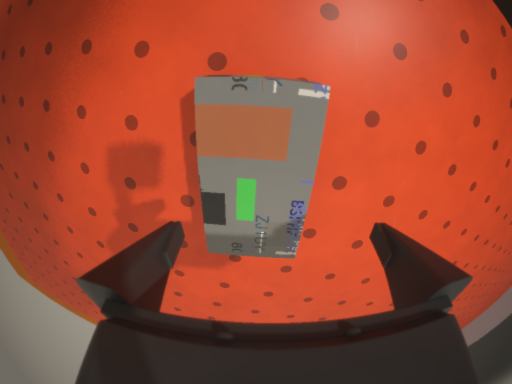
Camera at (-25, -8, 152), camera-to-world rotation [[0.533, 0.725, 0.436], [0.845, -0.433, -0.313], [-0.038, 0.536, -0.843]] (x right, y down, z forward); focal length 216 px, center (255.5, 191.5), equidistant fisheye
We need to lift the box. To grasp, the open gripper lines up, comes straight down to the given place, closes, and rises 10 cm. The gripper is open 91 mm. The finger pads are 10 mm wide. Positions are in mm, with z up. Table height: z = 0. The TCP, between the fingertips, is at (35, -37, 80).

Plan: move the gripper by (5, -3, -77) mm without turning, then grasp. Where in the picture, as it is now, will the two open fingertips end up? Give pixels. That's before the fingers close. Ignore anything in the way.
(215, 168) and (331, 169)

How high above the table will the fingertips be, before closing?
4 mm

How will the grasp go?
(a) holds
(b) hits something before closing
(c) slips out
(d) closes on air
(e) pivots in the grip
b

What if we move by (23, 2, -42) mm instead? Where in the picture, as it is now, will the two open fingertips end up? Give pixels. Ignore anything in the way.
(227, 208) and (359, 209)

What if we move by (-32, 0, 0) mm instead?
(137, 178) and (354, 180)

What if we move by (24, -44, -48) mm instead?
(183, 227) and (301, 230)

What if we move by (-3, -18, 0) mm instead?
(156, 237) and (336, 241)

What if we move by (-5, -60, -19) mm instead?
(130, 234) and (262, 242)

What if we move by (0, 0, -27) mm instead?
(197, 196) and (354, 198)

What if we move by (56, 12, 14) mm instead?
(266, 303) and (408, 289)
